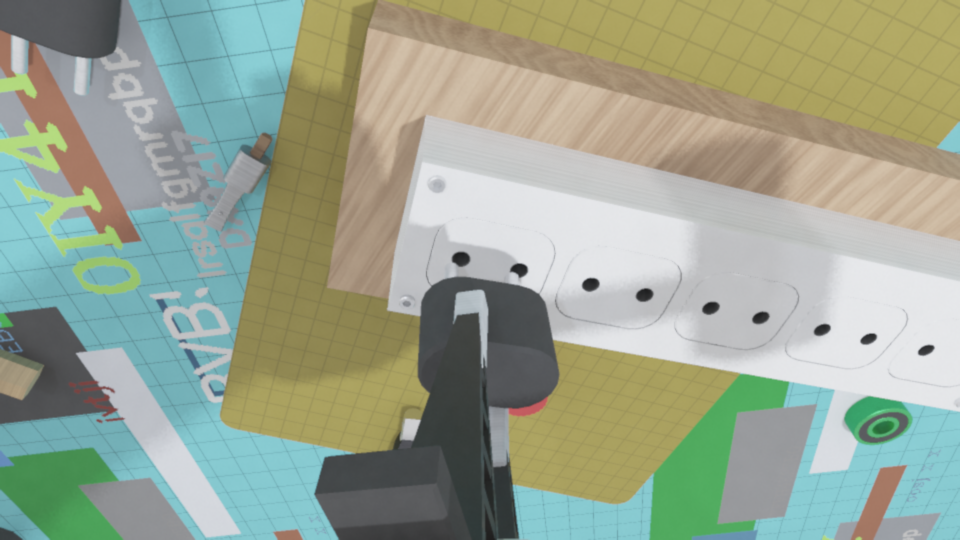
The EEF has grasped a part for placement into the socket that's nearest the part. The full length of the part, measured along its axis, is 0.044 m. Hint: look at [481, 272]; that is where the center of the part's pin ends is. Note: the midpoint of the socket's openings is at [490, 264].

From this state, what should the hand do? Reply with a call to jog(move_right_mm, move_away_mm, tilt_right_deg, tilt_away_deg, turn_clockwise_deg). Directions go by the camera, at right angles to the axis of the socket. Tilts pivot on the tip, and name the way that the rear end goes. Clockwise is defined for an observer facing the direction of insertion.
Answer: jog(2.9, 0.7, 0, 0, 2)
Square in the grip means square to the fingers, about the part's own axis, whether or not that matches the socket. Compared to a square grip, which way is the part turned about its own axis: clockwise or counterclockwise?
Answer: Clockwise
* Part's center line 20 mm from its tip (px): [484, 315]
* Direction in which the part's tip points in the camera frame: [-0.04, -0.60, 0.80]
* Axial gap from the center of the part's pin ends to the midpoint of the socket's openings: 4.6 mm
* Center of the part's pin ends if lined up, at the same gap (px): [491, 273]
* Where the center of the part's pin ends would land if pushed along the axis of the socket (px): [481, 263]
